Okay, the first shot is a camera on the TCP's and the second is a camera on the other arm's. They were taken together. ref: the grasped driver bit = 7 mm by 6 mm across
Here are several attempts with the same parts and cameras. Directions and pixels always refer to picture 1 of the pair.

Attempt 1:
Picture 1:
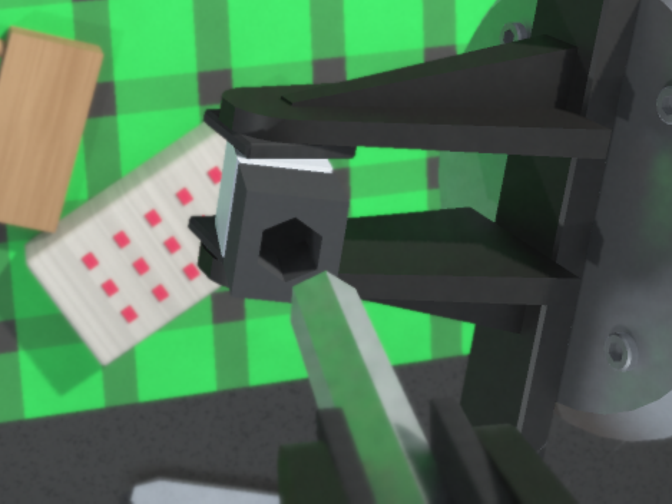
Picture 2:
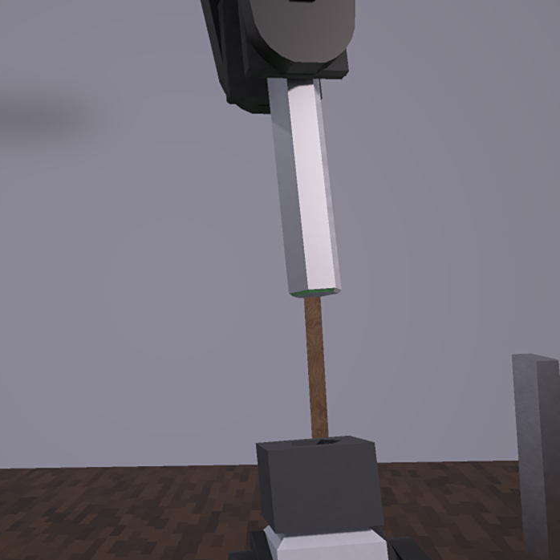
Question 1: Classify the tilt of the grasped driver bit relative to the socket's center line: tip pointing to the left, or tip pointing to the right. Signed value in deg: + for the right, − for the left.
0
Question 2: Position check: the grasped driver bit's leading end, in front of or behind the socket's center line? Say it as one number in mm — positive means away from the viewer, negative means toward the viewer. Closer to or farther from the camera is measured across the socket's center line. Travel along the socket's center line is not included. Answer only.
-2.2
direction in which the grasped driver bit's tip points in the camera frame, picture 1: [-0.06, -0.19, 0.98]

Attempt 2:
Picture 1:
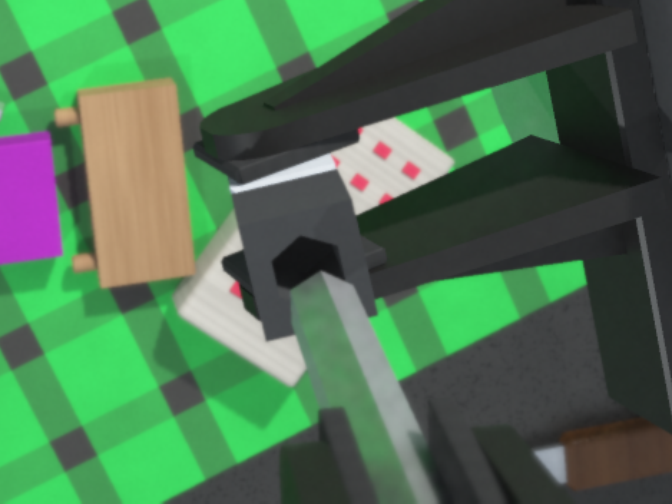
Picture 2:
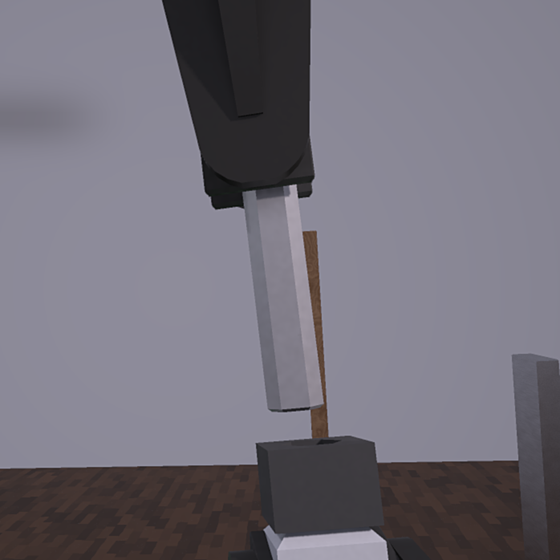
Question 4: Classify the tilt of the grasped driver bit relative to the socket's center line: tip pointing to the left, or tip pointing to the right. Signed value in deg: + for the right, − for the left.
-2
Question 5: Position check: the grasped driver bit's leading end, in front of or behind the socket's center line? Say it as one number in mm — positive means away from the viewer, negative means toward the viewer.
+1.6
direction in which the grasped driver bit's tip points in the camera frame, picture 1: [-0.06, -0.19, 0.98]
